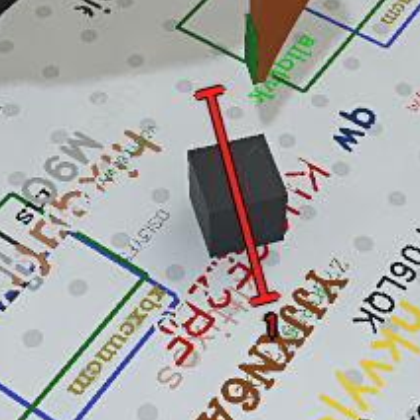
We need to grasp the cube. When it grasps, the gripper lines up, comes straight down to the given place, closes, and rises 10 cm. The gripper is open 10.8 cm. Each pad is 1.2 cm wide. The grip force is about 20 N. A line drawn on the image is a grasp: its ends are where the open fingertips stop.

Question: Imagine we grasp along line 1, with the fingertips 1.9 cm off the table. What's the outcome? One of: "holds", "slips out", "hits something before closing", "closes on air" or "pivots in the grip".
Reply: holds
